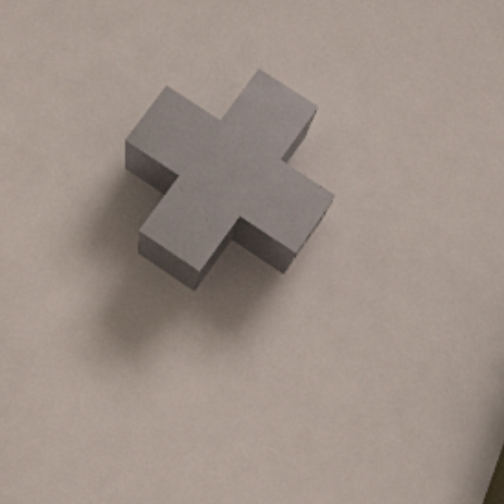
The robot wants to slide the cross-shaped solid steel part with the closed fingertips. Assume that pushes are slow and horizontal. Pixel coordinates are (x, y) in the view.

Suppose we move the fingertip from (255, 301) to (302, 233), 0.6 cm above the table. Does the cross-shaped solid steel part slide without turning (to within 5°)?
No.
